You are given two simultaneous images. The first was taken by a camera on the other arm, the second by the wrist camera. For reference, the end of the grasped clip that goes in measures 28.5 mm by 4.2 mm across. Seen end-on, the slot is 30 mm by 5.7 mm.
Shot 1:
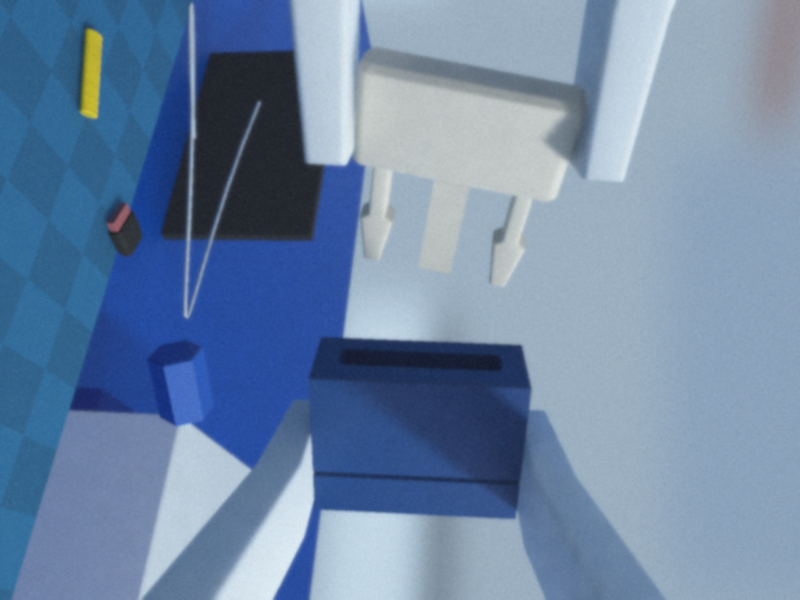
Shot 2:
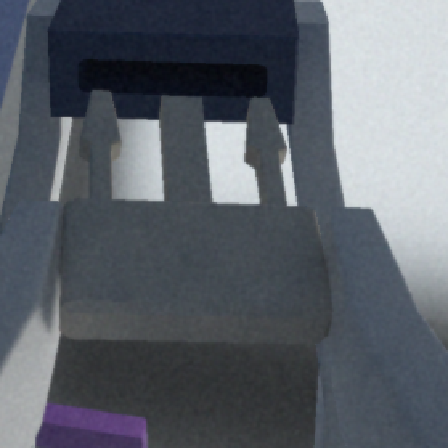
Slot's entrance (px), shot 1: [420, 359]
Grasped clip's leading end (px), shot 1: [435, 264]
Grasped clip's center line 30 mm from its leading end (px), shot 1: [465, 118]
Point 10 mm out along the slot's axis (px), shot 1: [422, 311]
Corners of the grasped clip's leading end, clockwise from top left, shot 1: [368, 242], [506, 271], [504, 287], [363, 257]
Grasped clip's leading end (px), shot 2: [179, 104]
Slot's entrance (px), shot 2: [172, 78]
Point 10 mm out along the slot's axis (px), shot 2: [168, 105]
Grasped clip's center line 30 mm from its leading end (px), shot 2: [194, 278]
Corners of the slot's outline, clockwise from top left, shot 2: [77, 59], [267, 64], [266, 98], [78, 92]
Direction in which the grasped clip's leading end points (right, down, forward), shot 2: [-0.06, -0.65, 0.76]
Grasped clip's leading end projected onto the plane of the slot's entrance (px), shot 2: [185, 56]
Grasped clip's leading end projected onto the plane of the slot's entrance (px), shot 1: [431, 349]
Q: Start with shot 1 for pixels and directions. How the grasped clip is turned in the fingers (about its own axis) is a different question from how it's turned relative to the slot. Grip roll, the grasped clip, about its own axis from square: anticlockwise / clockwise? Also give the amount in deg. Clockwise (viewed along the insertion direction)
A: Clockwise, 7°
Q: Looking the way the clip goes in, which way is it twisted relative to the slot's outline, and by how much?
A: Clockwise, 6°
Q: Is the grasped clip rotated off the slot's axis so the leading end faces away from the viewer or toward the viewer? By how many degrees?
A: Away, 20°
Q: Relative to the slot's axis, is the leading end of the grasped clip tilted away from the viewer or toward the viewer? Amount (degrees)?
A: Away, 20°
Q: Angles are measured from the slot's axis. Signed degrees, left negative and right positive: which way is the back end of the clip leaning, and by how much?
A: +6°
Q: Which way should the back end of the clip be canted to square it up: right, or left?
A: It should be canted left.
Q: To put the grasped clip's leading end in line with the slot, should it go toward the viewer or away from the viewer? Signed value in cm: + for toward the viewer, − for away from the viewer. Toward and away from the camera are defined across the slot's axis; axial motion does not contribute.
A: +0.4
